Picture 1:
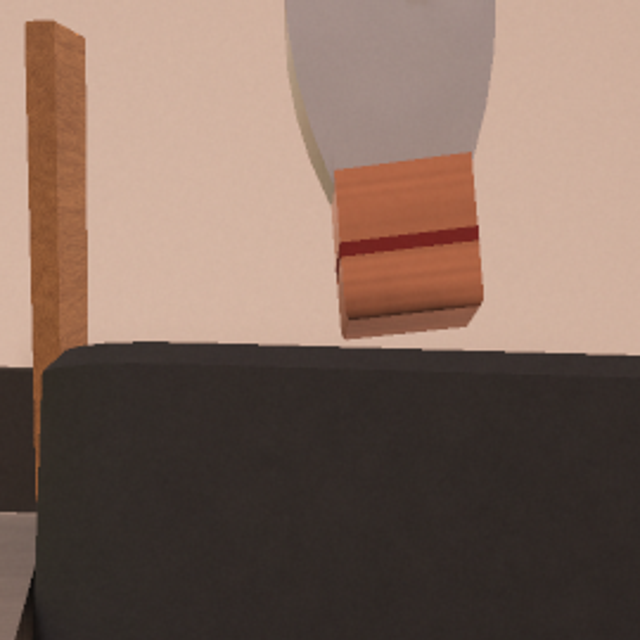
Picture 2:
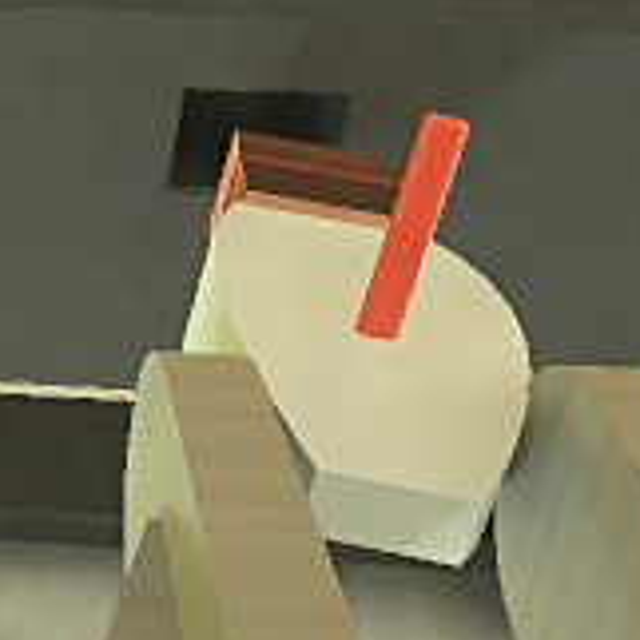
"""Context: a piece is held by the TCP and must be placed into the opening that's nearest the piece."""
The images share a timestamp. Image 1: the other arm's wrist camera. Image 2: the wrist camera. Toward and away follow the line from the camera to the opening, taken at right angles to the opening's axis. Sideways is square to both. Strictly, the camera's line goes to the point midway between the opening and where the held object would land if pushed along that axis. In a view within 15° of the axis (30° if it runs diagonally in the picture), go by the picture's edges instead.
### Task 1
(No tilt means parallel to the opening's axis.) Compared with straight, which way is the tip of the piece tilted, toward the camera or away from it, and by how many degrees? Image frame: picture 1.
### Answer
Toward the camera, 5°
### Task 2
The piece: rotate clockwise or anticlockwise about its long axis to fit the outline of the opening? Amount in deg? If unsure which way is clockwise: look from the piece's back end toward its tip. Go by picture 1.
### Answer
5° anticlockwise
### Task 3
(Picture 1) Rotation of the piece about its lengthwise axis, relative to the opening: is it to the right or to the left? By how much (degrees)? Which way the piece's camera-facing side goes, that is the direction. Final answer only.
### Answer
5° left
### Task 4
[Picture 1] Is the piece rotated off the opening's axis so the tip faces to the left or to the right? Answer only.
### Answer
Right
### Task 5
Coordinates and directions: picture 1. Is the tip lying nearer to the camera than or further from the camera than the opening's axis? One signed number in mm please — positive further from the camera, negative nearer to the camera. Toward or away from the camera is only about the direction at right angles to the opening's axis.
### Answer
-0.5
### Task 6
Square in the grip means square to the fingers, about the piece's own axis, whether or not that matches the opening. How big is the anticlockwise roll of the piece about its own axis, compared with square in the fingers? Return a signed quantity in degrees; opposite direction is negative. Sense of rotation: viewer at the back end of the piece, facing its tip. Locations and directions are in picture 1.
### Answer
-8
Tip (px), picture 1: [409, 323]
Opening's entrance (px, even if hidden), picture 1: [376, 380]
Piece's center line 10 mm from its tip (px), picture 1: [395, 151]
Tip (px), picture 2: [300, 190]
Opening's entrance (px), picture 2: [258, 144]
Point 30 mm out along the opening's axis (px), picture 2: [408, 517]
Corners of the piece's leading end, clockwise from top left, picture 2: [235, 127], [396, 156], [364, 252], [208, 223]
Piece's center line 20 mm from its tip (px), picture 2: [350, 373]
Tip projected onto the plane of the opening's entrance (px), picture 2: [287, 161]
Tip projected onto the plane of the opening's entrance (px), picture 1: [406, 379]
